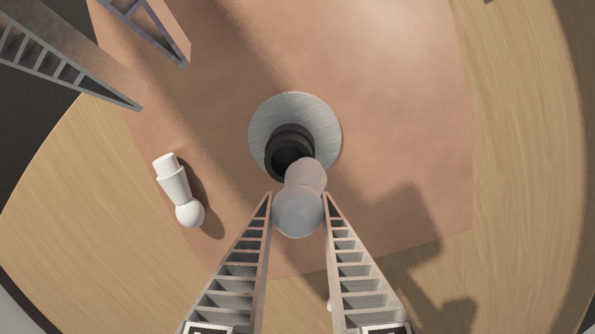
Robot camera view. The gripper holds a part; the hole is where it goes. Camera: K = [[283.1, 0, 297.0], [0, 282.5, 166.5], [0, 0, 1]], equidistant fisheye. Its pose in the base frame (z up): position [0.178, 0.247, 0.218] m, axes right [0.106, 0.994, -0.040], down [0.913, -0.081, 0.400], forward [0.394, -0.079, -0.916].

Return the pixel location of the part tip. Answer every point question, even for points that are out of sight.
[307, 171]
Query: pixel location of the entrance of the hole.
[288, 162]
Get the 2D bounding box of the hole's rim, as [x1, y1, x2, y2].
[270, 145, 305, 178]
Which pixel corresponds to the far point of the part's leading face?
[306, 184]
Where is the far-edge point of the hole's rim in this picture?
[286, 178]
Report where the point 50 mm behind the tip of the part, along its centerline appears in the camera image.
[298, 205]
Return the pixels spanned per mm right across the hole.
1.5
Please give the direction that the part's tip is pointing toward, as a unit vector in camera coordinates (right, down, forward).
[0.12, -0.34, 0.93]
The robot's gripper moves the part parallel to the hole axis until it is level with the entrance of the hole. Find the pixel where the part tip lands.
[307, 169]
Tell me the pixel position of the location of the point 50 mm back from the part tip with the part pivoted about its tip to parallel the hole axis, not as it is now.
[306, 210]
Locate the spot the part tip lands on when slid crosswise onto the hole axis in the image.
[287, 164]
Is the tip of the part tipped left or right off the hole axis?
right
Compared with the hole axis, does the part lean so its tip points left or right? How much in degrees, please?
right, 5°
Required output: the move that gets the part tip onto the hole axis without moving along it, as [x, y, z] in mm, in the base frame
[-6.7, -12.8, 0.0]
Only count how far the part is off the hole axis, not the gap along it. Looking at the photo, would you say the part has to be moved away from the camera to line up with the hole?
No
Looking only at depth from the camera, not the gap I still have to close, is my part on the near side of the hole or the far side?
It's on the far side.
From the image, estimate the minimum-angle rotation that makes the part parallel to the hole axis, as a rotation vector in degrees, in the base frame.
[-4, 4, 0]
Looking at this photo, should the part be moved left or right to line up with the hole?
It should be moved left.
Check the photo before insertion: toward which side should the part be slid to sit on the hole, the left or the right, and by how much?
The left, 14 mm
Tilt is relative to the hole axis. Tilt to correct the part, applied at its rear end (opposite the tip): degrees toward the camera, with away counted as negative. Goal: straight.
-3°
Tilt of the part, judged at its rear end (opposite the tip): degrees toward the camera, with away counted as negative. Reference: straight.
3°
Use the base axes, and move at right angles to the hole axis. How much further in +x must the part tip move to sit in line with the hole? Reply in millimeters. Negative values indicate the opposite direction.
-7
